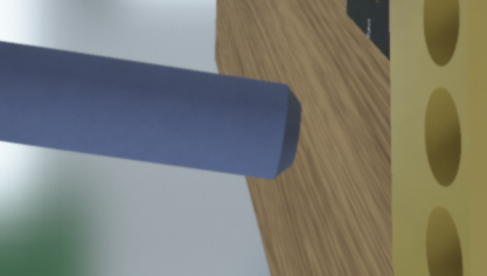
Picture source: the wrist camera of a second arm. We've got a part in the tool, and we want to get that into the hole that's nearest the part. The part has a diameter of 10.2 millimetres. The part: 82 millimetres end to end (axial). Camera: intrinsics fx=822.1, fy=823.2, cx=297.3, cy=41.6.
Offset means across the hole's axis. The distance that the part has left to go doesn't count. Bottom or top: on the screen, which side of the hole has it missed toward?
top

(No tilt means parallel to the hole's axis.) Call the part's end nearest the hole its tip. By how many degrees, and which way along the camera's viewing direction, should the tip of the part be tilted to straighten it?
4° away from the camera

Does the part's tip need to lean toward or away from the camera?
It needs to lean away from the camera.

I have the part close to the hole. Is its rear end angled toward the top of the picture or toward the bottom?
Top

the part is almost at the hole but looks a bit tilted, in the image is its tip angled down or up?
its tip is angled down.

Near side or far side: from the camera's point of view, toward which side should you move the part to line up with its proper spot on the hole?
Near side
